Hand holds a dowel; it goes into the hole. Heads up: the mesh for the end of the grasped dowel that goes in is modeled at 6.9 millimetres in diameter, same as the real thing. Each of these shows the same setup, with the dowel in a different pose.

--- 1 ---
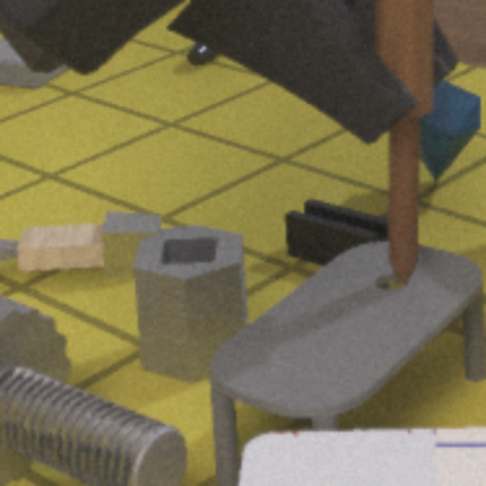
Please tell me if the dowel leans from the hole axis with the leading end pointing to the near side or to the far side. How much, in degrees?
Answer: 0°

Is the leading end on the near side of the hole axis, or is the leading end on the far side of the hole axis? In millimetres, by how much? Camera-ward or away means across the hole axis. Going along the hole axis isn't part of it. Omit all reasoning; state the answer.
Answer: 1 mm to the far side

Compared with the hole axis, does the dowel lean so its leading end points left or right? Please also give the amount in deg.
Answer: 3° left

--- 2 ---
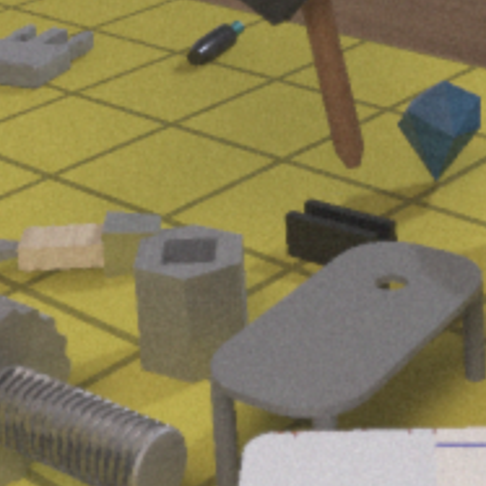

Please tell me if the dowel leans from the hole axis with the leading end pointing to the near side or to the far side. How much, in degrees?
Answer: 3° to the near side

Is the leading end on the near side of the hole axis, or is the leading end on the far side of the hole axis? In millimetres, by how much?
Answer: 4 mm to the far side

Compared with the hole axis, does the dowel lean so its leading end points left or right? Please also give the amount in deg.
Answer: 10° right

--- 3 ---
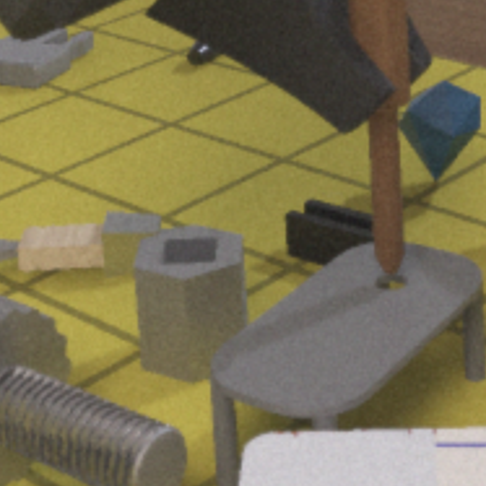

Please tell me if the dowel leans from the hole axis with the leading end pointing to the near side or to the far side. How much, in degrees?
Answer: 0°

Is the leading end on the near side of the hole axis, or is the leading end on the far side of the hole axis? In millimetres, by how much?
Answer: 0 mm

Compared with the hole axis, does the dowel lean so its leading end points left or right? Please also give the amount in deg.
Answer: 0°

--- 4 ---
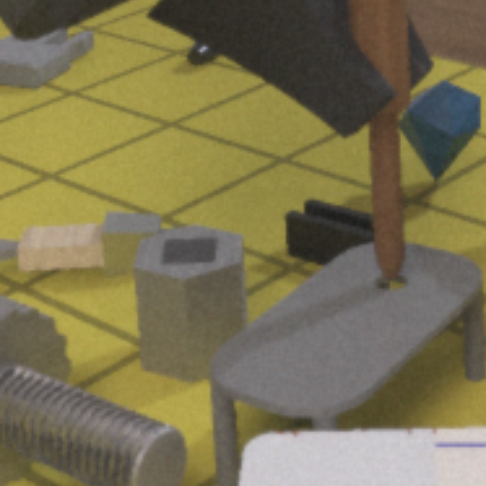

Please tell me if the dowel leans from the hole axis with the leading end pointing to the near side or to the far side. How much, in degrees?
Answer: 0°

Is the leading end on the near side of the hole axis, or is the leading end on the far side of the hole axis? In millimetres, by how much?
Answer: 0 mm

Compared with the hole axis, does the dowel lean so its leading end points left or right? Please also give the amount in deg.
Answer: 0°

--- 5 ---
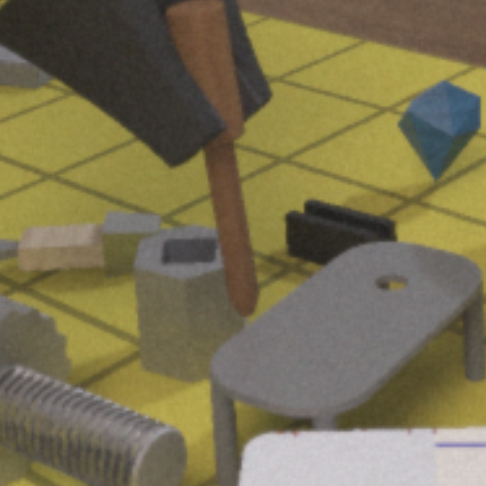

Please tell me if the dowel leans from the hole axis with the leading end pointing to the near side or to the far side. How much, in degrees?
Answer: 4° to the near side

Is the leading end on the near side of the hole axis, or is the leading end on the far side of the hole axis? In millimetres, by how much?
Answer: 11 mm to the near side

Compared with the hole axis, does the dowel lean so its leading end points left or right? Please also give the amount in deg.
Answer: 6° right

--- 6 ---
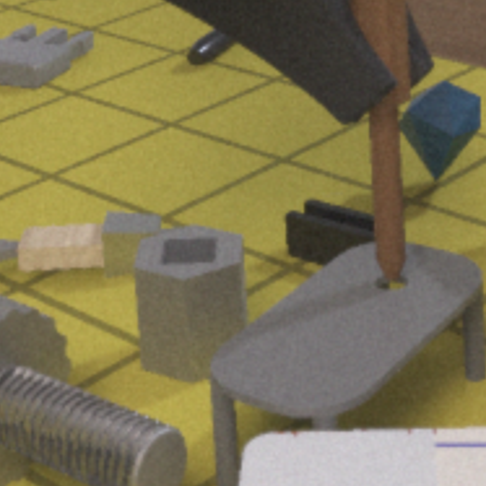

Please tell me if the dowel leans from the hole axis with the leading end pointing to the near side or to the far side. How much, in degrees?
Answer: 9° to the near side

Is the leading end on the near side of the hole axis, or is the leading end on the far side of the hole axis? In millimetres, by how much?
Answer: 0 mm

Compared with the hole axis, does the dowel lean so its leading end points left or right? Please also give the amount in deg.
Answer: 0°

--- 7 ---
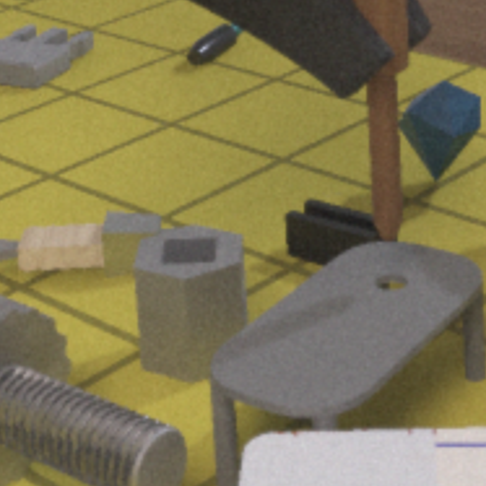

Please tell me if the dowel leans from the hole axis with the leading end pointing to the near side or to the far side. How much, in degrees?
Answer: 0°

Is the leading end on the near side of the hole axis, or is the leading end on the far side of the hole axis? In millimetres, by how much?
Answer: 0 mm

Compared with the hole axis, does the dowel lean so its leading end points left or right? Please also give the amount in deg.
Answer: 0°

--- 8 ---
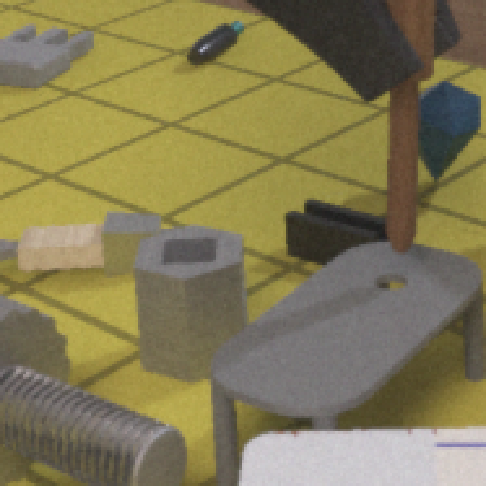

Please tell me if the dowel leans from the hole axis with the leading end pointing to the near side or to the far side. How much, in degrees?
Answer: 6° to the near side

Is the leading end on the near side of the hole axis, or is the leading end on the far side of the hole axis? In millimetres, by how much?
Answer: 1 mm to the far side

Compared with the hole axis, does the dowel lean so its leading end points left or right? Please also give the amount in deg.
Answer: 4° left
